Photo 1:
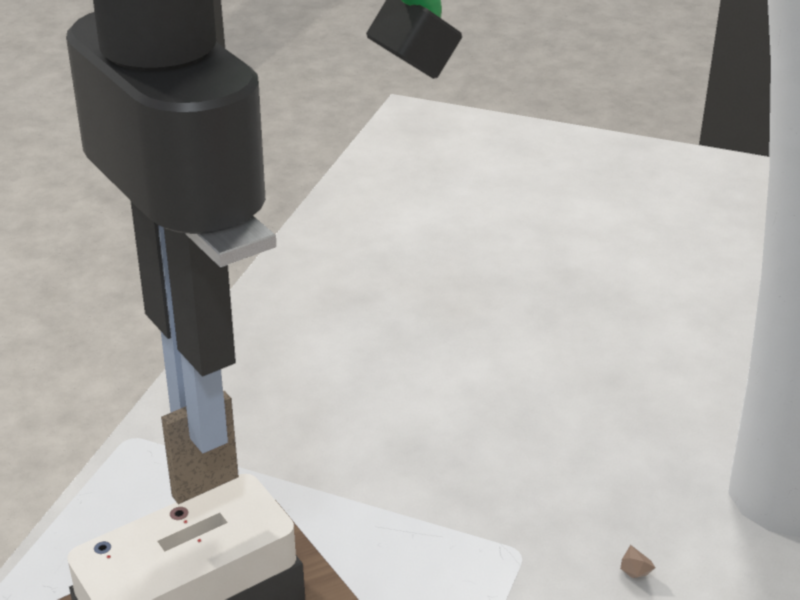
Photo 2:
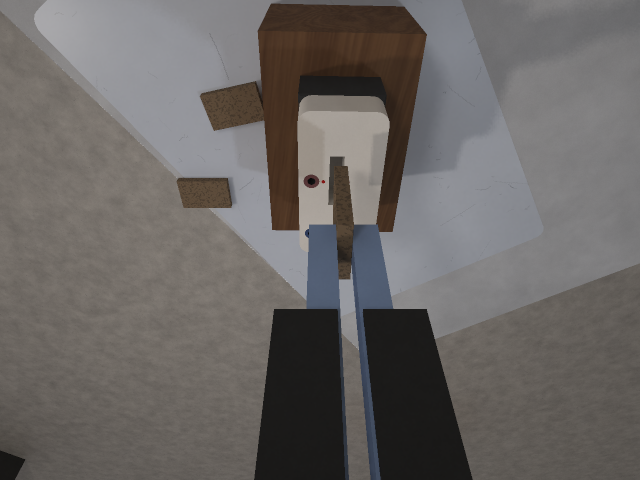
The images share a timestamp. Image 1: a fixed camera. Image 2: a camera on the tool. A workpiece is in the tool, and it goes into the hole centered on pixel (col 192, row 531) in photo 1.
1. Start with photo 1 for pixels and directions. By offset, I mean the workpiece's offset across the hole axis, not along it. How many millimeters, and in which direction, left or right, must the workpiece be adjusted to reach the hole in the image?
8.5 mm, left
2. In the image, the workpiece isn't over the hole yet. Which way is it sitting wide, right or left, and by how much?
Right, 8.5 mm
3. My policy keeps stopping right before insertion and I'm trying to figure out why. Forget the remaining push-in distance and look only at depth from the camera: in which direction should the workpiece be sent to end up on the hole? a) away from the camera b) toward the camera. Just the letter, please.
b
